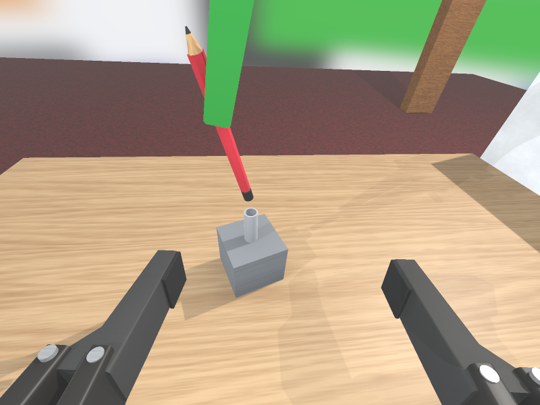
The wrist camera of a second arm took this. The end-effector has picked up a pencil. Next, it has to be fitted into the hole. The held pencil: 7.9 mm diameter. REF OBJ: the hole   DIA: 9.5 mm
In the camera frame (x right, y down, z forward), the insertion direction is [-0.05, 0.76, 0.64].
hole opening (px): [250, 212]
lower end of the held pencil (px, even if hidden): [249, 198]
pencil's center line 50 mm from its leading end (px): [231, 150]
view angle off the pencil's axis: 41°
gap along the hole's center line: 13 mm
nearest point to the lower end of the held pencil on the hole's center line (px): [251, 200]
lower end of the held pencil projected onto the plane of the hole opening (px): [249, 210]
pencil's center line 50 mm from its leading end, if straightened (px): [248, 140]
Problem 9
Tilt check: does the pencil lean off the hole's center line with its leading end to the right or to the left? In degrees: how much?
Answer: right, 13°
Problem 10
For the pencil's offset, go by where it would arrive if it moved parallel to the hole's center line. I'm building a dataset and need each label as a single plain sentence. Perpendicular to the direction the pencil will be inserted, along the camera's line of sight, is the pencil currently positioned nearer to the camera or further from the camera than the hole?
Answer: It is positioned further from the camera.
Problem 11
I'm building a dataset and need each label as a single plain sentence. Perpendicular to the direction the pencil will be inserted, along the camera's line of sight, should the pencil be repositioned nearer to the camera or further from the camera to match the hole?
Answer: It should be repositioned nearer to the camera.
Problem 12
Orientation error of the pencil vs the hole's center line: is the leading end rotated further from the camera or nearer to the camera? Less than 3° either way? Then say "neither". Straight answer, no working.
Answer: further
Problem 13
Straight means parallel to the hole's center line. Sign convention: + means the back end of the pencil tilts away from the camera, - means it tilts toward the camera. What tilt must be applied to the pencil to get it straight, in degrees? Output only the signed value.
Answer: +13
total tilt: 18°
